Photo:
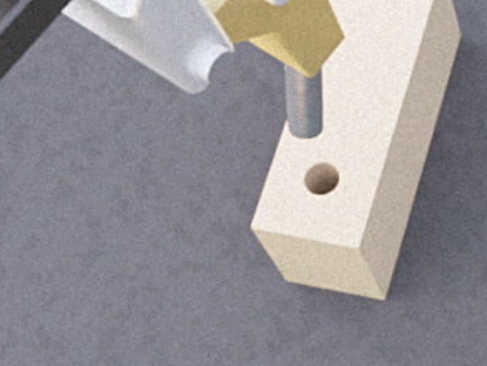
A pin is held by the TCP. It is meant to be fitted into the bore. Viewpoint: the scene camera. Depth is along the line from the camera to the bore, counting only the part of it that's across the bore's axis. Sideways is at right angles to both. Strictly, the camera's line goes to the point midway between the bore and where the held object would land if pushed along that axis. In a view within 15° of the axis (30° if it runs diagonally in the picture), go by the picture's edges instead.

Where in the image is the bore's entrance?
[321, 178]
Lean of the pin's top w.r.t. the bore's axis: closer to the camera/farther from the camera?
Farther
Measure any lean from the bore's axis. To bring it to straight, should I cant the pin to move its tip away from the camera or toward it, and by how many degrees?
Tip away from the camera, 13°
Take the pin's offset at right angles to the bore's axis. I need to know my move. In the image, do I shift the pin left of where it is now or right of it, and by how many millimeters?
Left of it, 1.5 mm
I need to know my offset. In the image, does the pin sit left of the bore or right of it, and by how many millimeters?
Right of it, 1.5 mm
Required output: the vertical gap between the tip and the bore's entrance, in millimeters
23.0 mm
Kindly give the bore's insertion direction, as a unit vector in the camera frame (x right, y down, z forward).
[0.05, 0.44, 0.90]
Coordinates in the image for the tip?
[306, 126]
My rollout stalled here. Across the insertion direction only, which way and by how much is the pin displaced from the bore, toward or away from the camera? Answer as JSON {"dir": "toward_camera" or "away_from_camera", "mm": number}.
{"dir": "toward_camera", "mm": 2.2}
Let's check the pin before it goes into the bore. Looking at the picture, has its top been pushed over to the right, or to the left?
Right
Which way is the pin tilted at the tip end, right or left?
Left
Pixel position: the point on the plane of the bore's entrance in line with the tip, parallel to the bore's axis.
[334, 184]
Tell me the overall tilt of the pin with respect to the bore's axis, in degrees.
21°
